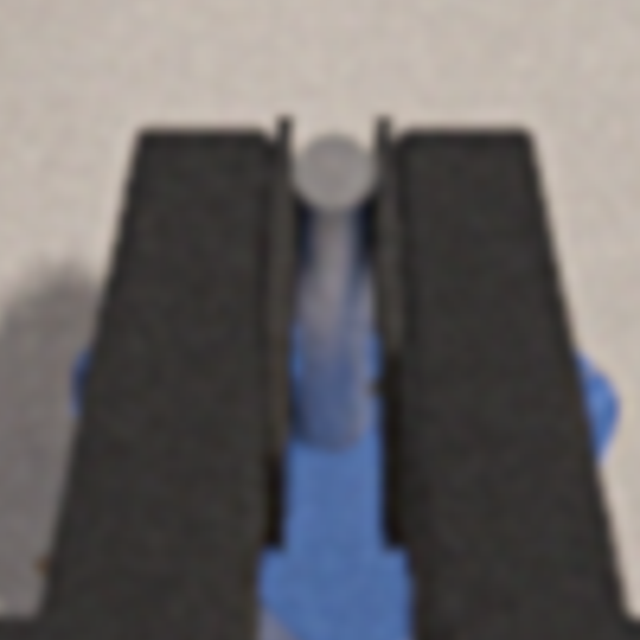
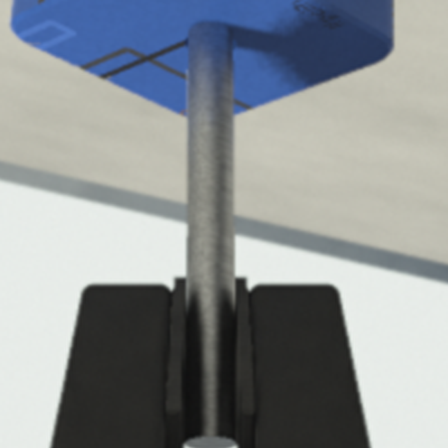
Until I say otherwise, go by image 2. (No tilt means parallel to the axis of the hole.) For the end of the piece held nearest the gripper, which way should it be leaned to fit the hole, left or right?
left

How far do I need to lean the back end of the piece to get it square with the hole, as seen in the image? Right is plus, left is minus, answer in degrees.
-2°

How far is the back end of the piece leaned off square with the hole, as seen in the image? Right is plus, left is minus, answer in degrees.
2°

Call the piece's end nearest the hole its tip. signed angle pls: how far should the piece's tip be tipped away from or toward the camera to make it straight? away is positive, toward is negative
-3°

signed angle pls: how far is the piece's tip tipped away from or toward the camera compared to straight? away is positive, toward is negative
+3°

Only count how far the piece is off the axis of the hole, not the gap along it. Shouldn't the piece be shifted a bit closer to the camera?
No

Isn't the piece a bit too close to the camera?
Yes

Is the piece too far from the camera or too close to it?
Too close to the camera, by 2.6 mm.
